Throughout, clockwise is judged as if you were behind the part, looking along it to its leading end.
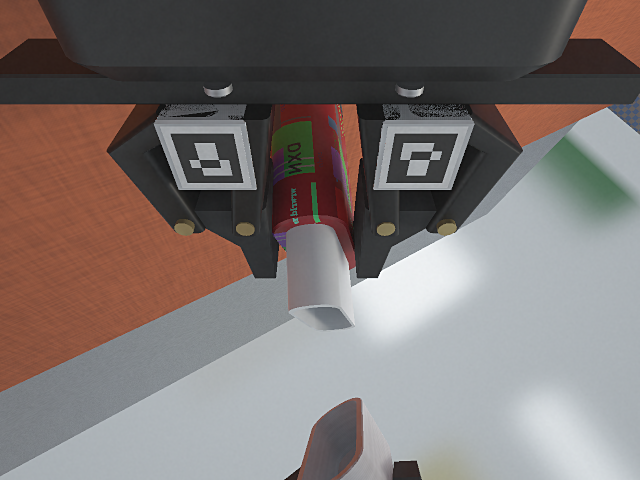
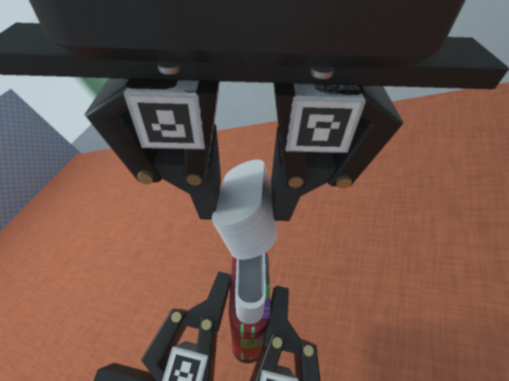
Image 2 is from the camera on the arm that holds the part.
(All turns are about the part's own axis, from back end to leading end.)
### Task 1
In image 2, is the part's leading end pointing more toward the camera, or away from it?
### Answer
Away

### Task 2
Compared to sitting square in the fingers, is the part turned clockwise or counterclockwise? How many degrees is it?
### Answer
Clockwise, 4 degrees

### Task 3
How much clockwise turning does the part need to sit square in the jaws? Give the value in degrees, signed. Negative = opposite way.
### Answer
-4
